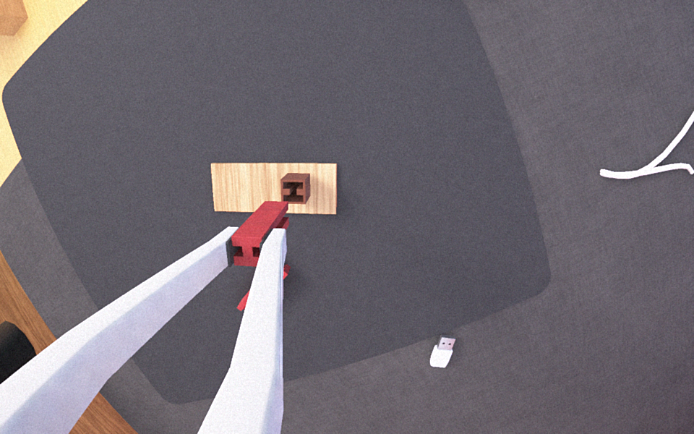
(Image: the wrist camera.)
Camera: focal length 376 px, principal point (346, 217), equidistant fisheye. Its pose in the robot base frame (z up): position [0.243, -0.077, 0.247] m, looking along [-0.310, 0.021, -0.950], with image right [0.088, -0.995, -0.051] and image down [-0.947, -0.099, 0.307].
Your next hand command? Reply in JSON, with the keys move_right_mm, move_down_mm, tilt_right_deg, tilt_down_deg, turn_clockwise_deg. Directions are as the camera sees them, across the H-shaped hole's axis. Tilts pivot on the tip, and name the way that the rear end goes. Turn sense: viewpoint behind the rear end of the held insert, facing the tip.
{"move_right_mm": 0.1, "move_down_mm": 0.0, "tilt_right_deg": 0, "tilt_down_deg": 0, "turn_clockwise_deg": 0}
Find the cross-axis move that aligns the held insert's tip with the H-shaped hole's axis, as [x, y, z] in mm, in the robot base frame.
[0.0, -0.1, 0.0]
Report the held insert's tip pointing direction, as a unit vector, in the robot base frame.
[0.00, 0.00, -1.00]
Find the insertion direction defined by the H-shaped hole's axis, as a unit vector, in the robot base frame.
[0.00, 0.00, -1.00]
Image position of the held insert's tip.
(277, 212)
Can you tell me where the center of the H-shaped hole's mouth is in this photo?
(293, 191)
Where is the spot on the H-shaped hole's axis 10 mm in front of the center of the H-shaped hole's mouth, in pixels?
(289, 196)
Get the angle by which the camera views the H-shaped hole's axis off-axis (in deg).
18
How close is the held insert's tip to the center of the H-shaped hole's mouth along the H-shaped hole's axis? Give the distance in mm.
43.5 mm
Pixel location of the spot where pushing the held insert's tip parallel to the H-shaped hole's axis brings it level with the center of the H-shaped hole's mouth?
(292, 191)
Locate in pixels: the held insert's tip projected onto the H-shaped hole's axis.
(277, 212)
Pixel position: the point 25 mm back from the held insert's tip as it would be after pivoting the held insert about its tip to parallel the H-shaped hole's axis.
(264, 229)
